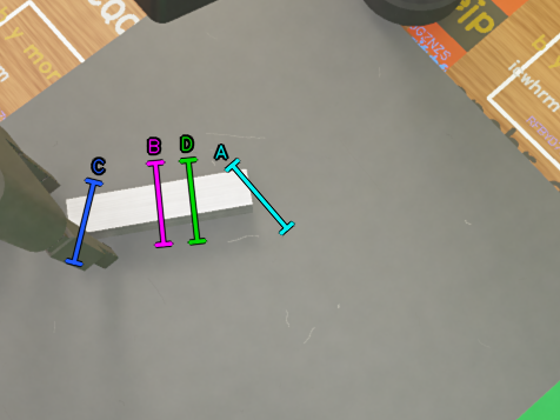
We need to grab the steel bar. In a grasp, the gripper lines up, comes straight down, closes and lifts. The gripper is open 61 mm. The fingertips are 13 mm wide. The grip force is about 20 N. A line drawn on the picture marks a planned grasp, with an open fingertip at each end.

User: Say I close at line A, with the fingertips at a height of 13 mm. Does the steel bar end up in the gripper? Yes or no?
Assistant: No
